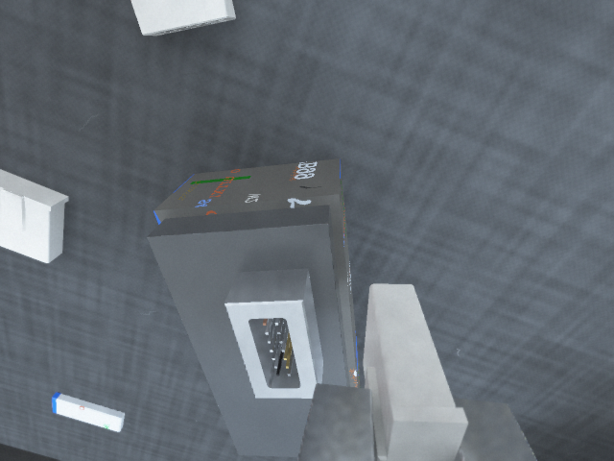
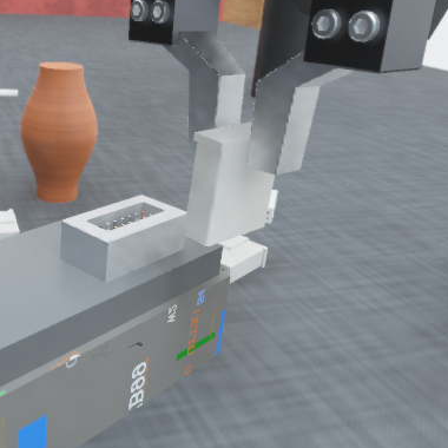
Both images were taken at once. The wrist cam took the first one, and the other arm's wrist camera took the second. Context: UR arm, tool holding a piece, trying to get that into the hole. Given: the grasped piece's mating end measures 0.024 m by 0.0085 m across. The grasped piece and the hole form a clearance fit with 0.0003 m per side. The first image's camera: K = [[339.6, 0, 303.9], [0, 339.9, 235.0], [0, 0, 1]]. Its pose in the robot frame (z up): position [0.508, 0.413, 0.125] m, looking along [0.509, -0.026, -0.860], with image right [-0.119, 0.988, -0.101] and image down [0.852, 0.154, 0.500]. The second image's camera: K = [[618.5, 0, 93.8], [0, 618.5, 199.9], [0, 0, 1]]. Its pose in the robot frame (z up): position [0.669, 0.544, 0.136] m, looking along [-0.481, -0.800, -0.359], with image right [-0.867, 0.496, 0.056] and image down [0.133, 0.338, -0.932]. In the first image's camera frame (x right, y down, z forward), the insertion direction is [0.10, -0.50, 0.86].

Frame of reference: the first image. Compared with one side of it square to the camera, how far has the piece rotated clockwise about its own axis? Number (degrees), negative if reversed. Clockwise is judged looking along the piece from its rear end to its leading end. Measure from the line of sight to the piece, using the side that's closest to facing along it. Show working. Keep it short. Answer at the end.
Across its leading end, its midline runs from [365, 327] to [406, 327]
Square to the camera, that would run from [366, 330] to [406, 324]
So it's rolled about 14° clockwise
Final answer: 14
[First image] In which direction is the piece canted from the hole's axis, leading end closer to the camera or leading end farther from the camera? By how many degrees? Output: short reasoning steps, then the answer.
Leading end at [386, 327]
20 mm back along its center line: [405, 419]
If it were straight, that would be at [399, 417]
The difference has a component of 0.8 px farther from the camera
At about 3.77 px/mm, that's 0.8 / 3.77 = 0.2 mm
Its rear end leans asin(0.2 / 20) = 1° that way, so its leading end points closer to the camera
Final answer: 1° closer
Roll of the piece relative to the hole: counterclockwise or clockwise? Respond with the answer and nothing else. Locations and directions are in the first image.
clockwise
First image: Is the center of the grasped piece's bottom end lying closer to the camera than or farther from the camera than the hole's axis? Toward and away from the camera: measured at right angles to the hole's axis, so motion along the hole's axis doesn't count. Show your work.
The first image: leading end at [386, 327], hole at [276, 355]
The second image: leading end at [224, 230], hole at [126, 215]
Let g be the gap along the axis, d the offset away from the first image's camera, and s the offset to the right in the first image
s ≈ 24.5 mm
In the first image it looks -10.1 mm out along the axis: 0.77 g + 0.62 d - 0.11 s = -10.1
In the second image it looks -2.0 mm out along the axis: 0.93 g - 0.25 d - 0.29 s = -2.0
Solving: g = 1.7 mm, d = -14.1 mm
Final answer: closer
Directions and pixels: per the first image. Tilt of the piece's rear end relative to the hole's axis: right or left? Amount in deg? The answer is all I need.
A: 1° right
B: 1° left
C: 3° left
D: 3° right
D
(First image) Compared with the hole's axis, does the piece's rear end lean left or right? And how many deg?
3° right
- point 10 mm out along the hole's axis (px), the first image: [268, 392]
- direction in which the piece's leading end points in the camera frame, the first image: [0.05, -0.51, 0.86]
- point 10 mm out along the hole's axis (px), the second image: [129, 182]
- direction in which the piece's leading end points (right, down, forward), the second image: [-0.08, 0.91, 0.40]
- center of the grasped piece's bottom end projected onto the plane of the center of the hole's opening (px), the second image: [223, 236]
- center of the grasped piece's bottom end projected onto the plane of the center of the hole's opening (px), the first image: [385, 321]
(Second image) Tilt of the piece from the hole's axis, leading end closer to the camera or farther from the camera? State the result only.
farther
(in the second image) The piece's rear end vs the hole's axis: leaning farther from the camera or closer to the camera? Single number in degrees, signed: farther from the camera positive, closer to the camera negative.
-2
